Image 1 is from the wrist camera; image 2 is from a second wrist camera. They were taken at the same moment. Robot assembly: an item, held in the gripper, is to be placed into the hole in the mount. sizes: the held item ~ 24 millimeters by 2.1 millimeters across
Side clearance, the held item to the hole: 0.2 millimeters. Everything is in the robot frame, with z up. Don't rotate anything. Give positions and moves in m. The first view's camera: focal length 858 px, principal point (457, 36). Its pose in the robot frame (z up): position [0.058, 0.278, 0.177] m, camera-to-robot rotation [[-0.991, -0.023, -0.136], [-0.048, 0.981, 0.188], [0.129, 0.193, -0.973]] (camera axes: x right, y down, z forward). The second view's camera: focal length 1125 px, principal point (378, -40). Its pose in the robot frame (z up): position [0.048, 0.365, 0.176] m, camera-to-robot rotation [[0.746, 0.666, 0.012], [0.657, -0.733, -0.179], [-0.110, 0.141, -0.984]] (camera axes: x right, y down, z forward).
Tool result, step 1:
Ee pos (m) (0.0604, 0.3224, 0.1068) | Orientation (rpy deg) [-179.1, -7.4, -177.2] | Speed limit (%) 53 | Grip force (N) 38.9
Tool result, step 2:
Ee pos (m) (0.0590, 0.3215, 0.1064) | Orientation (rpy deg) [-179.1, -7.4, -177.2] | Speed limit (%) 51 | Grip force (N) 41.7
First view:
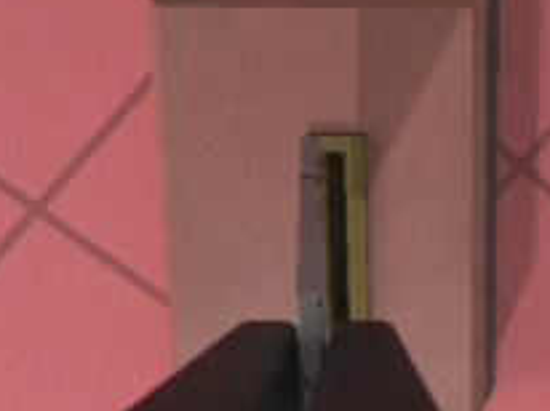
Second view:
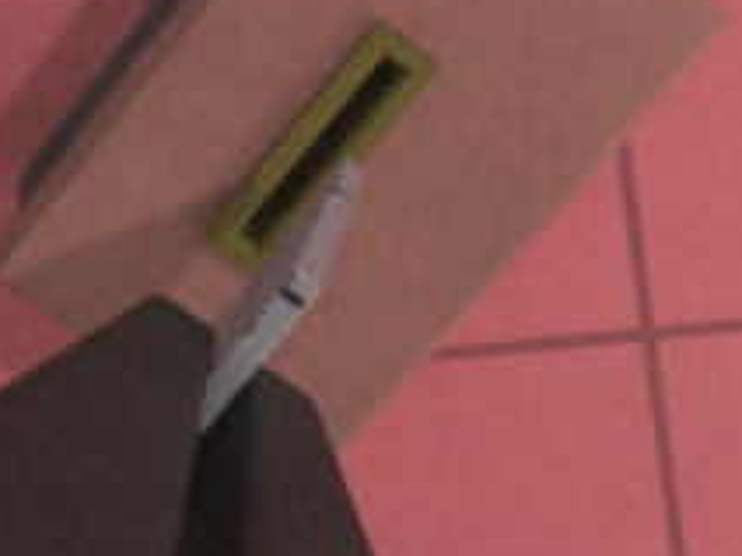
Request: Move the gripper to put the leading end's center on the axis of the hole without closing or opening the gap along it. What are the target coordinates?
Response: (0.0579, 0.3282, 0.1065)
